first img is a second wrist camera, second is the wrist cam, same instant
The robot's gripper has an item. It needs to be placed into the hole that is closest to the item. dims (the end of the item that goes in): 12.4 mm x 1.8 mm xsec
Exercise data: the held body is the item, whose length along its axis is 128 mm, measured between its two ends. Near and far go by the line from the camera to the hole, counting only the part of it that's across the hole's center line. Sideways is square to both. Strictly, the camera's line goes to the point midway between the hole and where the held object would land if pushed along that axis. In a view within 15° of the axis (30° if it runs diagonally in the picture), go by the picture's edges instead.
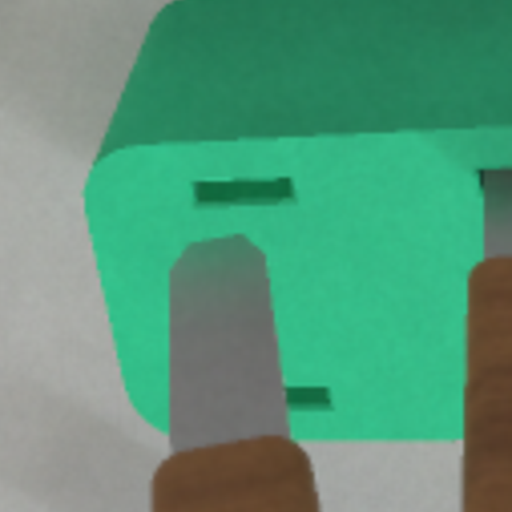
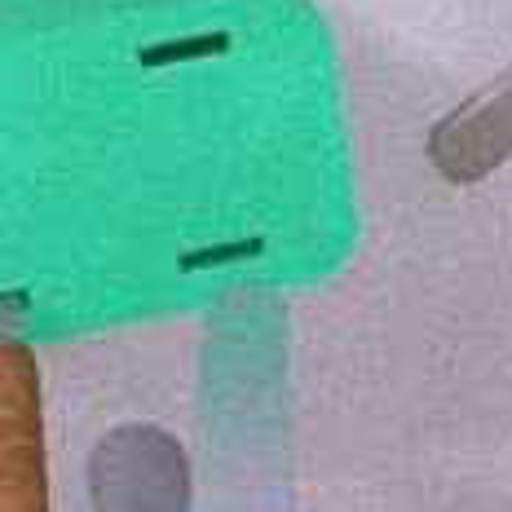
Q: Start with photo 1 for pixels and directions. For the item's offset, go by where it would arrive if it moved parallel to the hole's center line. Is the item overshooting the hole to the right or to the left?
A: left
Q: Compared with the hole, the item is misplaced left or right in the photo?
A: Left
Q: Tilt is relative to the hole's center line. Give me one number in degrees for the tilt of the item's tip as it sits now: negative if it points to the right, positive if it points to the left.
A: +8°
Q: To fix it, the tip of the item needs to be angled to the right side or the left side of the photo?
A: It needs to be angled to the right side.
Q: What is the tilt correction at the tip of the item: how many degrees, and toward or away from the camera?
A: 14° toward the camera
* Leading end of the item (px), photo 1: (216, 241)
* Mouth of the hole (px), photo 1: (241, 192)
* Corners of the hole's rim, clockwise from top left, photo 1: (190, 184), (289, 180), (293, 200), (194, 204)
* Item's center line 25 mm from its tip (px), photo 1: (223, 335)
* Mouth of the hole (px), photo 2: (222, 256)
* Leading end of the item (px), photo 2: (245, 282)
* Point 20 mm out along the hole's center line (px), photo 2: (245, 307)
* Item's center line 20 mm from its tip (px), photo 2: (244, 364)
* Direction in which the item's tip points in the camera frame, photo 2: [0.06, -0.48, 0.88]
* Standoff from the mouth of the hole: 11.1 mm
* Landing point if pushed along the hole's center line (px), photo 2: (233, 254)
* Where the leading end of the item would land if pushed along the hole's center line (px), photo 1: (229, 192)
